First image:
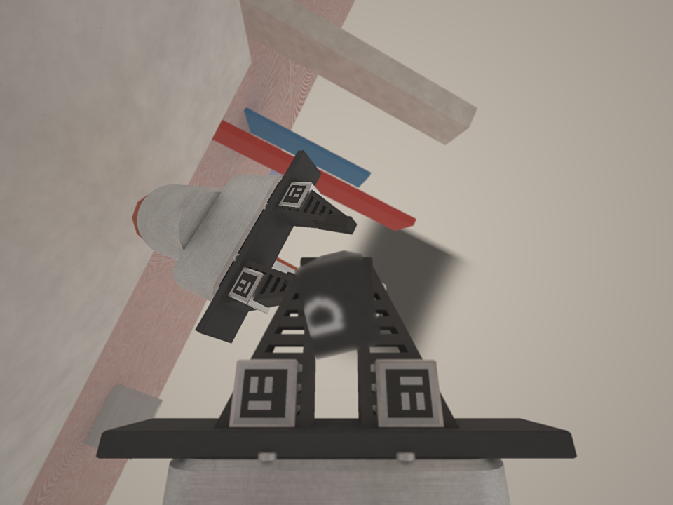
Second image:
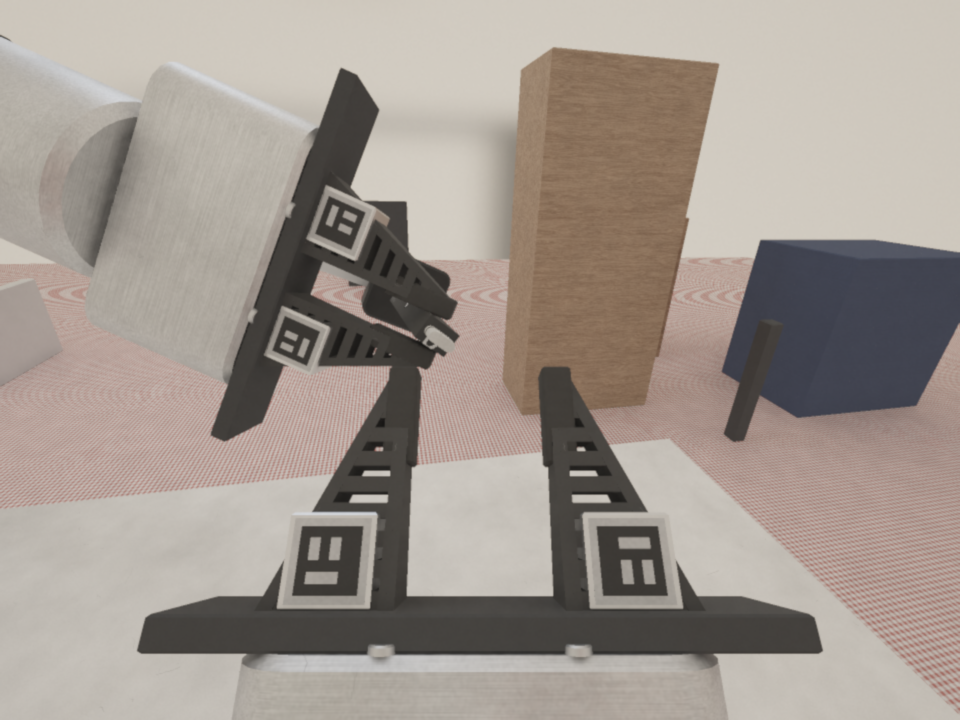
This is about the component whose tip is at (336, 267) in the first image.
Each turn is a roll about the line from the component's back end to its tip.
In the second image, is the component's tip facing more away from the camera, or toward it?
toward
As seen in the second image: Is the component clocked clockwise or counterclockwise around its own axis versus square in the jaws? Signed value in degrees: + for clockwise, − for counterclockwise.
14
